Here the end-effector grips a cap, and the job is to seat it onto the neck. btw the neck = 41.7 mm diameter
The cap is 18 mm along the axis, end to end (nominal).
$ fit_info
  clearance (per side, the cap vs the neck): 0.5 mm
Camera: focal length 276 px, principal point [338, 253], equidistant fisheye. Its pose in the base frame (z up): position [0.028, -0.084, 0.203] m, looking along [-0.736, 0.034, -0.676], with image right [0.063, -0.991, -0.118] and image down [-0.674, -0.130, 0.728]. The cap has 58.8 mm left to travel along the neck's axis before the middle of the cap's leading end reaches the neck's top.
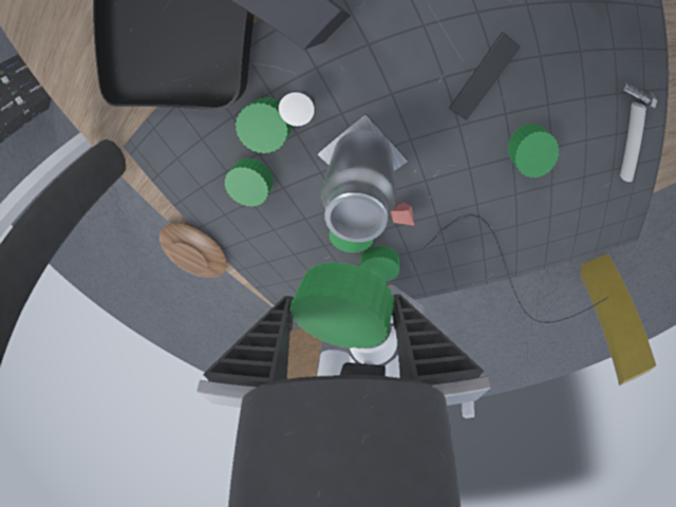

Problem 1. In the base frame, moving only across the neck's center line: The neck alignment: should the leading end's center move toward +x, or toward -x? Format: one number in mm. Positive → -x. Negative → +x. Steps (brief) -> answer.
Move to the right ≈ 0.0 mm, along [0.02, -1.00, 0.00]
Move away from the viewer ≈ 0.2 mm, along [-1.00, -0.02, 0.00]
x: 0.0 × 0.02 + 0.2 × -1.0 = -0.2 mm
=> 0.2
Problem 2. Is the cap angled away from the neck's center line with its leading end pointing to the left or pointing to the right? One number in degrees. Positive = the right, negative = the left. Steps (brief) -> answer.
Leading end at [347, 294]
10 mm back along its center line: [342, 310]
If it were straight, that would be at [345, 311]
The difference has a component of 3.2 px to the left
At about 2.06 px/mm, that's 3.2 / 2.06 = 1.6 mm
Its back end leans asin(1.6 / 10) = 9° that way, so its leading end points to the right
=> 9
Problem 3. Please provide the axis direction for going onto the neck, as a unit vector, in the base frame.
[0.00, 0.00, -1.00]
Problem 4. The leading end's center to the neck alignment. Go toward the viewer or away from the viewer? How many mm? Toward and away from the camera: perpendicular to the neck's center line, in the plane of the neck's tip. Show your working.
Leading end at [347, 294], neck at [355, 220]
Gap along the axis ≈ 58.8 mm
Pushed straight on, it lands at [355, 219]
Its miss has a component of 0.2 px toward the viewer
Scale that way ≈ 1.17 px/mm
Offset = 0.2 / 1.17 = 0.2 mm
=> 0.2 mm away
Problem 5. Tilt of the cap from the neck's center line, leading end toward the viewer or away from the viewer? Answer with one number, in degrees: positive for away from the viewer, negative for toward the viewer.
0
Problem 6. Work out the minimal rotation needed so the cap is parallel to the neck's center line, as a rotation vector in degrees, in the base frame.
[9, 0, 0]
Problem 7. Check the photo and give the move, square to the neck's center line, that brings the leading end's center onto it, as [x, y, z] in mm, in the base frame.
[-0.2, 0.0, 0.0]
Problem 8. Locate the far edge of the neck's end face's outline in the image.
[353, 241]
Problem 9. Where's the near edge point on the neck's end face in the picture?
[358, 195]
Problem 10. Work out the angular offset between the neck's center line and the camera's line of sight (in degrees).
40
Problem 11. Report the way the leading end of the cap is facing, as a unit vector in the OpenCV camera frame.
[0.27, -0.70, 0.66]
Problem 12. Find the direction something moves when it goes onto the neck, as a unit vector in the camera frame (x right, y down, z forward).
[0.12, -0.73, 0.68]
